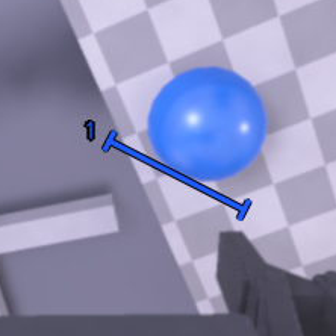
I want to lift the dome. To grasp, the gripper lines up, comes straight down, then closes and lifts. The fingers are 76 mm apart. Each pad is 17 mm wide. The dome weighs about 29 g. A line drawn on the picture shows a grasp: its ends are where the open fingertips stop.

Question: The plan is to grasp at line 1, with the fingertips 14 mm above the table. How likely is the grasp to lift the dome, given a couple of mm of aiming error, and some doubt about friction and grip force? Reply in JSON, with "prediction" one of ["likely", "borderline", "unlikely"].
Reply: {"prediction": "unlikely"}
